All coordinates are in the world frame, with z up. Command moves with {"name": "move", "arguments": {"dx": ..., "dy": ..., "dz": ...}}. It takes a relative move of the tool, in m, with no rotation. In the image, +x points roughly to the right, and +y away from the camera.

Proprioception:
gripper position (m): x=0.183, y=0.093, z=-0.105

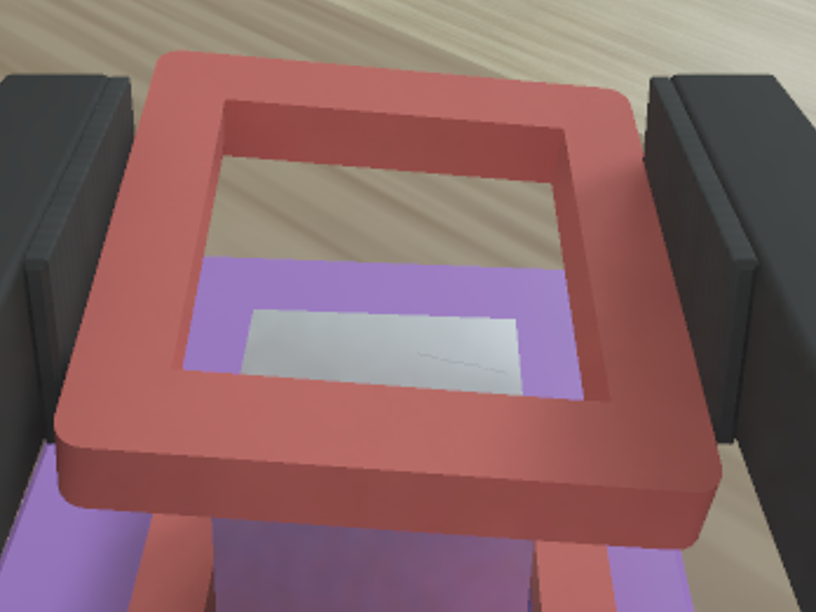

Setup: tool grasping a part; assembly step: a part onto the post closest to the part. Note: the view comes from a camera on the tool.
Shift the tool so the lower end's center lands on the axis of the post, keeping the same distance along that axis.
{"name": "move", "arguments": {"dx": 0.000, "dy": -0.002, "dz": 0.000}}
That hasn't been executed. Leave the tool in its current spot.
{"name": "move", "arguments": {"dx": 0.000, "dy": 0.000, "dz": 0.000}}
